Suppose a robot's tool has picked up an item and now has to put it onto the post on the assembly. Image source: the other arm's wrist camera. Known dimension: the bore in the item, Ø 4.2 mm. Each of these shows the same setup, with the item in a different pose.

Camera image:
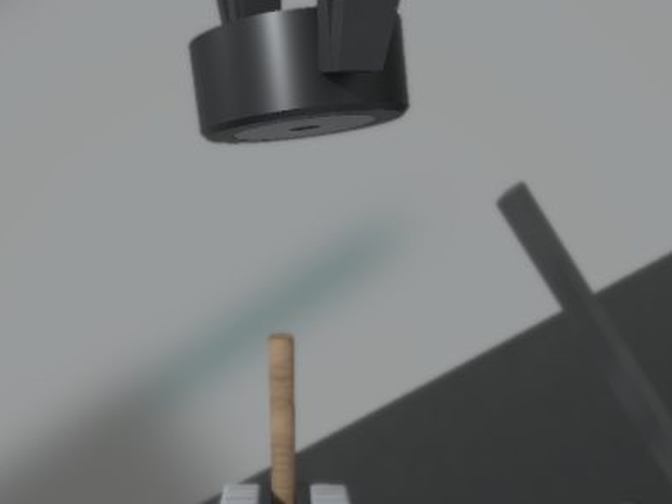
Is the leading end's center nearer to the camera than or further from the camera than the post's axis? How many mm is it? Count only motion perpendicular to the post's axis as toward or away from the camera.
0 mm
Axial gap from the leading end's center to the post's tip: 29 mm

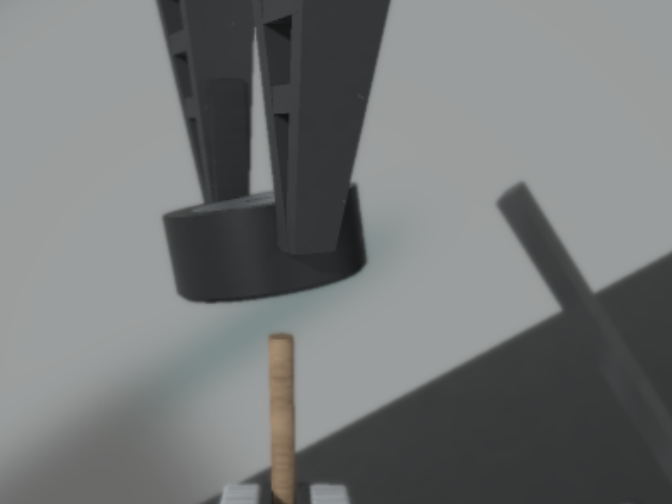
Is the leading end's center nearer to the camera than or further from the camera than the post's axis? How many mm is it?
4 mm further
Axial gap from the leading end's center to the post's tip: 7 mm

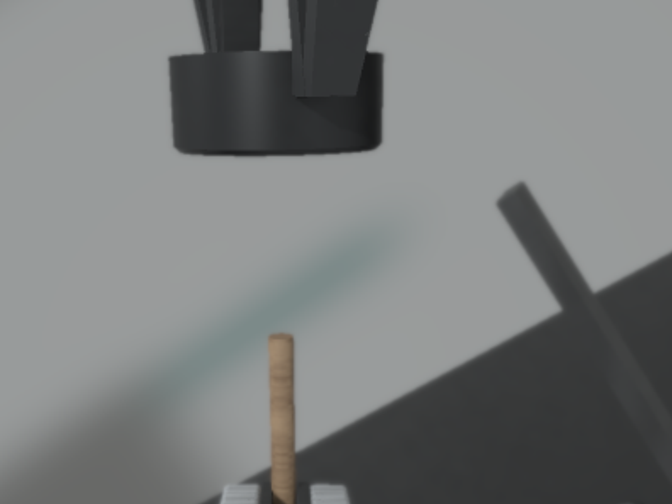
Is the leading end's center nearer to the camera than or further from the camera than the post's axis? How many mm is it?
0 mm
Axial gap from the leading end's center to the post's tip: 26 mm

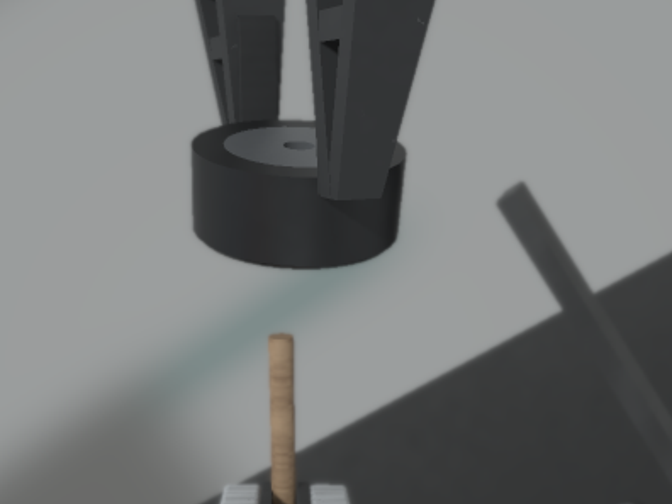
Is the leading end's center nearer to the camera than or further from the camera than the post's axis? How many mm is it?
1 mm nearer
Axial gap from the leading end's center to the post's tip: 15 mm

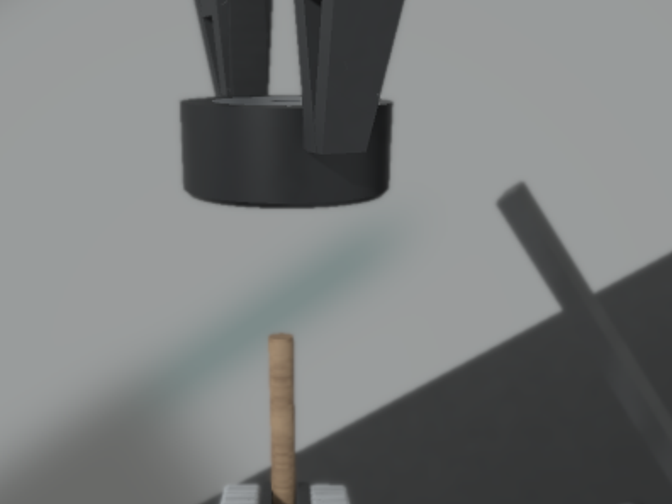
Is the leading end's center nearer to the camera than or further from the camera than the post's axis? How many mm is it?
0 mm
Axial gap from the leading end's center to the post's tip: 20 mm

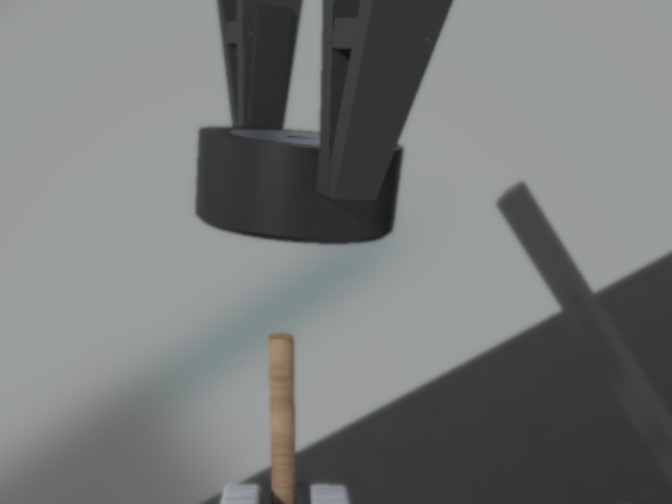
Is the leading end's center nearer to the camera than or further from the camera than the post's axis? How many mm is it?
3 mm further
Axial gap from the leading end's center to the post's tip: 16 mm

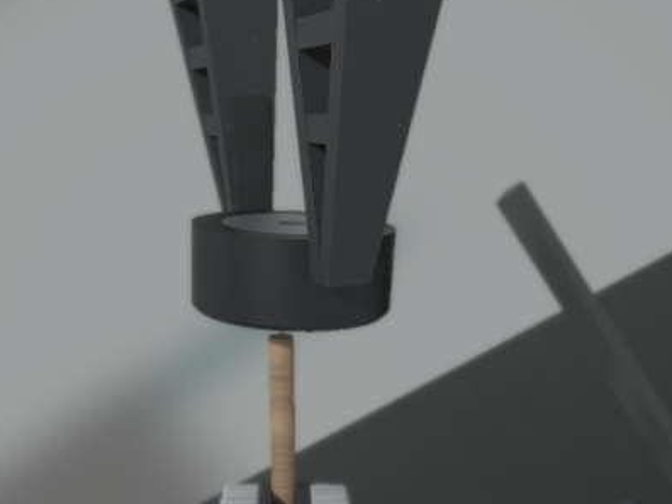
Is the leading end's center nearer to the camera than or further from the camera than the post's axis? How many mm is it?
1 mm nearer
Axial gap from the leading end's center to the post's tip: 4 mm

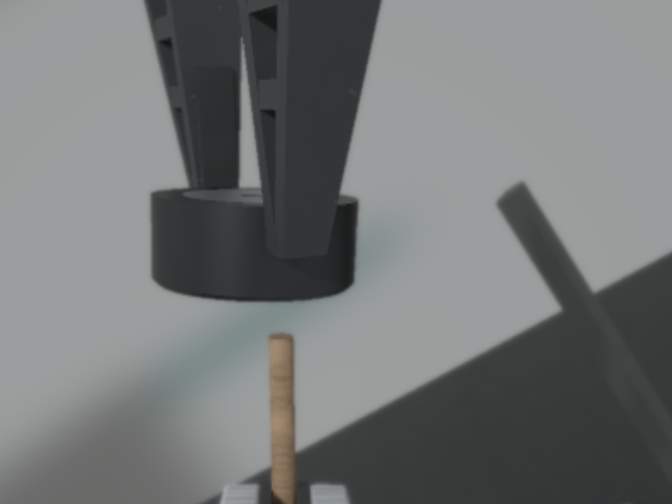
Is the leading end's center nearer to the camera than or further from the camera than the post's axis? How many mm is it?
2 mm nearer
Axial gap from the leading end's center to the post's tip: 8 mm
